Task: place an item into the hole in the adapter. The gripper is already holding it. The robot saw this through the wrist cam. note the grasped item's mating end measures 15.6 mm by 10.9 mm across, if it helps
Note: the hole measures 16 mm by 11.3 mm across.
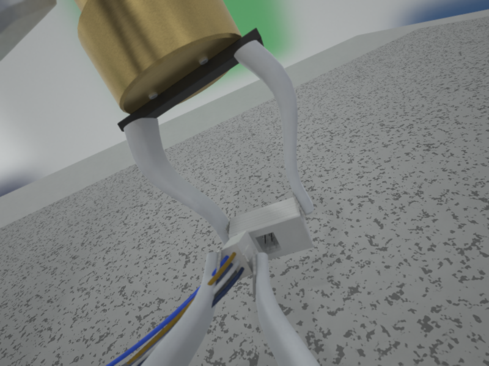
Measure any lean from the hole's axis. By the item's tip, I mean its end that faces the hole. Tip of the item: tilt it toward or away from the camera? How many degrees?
Toward, 24°

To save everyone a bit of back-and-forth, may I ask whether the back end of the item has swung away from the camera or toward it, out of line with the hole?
Toward

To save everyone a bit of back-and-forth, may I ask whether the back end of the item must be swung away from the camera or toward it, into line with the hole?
Away

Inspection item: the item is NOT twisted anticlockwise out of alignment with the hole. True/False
False

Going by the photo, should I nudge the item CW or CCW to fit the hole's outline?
Nudge it 8° CW.

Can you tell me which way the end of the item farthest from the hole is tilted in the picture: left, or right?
Left

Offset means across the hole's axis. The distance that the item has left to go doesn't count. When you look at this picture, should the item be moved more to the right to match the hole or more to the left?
right

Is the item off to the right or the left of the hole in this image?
The left

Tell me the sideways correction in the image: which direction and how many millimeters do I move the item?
Right, 14.1 mm

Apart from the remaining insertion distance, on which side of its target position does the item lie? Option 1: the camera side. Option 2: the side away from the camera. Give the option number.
1

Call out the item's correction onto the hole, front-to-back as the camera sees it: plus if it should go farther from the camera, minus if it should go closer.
+4.2 mm

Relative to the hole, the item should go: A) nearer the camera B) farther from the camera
B

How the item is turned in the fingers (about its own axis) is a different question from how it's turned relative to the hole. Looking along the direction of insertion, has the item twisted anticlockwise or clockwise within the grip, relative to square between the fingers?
anticlockwise

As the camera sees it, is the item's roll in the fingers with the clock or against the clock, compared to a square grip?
against the clock

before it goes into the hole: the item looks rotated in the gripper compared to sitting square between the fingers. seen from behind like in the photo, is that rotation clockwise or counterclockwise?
counterclockwise
